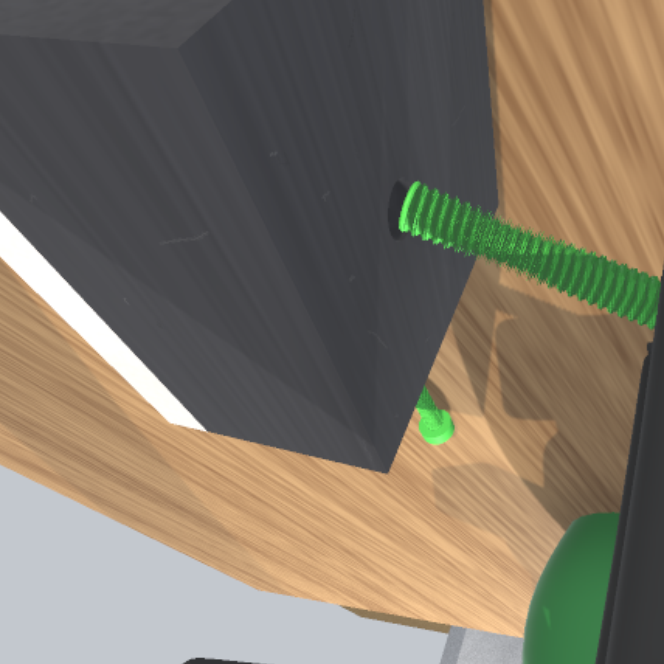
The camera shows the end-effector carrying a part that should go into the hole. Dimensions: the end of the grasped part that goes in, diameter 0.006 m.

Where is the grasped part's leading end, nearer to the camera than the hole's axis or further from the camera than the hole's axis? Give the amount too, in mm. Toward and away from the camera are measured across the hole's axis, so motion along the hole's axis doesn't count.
Nearer, 0.6 mm

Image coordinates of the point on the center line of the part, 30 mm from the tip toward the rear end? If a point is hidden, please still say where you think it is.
(652, 302)

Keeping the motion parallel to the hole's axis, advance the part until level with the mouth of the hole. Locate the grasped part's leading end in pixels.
(399, 204)

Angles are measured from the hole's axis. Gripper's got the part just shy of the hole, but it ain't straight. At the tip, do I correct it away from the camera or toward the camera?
Away

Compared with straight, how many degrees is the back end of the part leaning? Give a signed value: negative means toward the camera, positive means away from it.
+12°

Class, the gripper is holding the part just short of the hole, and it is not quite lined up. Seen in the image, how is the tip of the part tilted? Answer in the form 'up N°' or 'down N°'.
up 14°

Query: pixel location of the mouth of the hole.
(401, 210)

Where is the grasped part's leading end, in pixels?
(407, 205)

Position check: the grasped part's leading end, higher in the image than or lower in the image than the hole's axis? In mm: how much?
Higher, 0.6 mm

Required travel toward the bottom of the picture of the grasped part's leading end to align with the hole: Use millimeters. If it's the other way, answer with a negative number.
0.6

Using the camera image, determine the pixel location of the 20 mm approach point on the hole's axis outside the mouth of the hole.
(575, 233)

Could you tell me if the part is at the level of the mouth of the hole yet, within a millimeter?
Yes
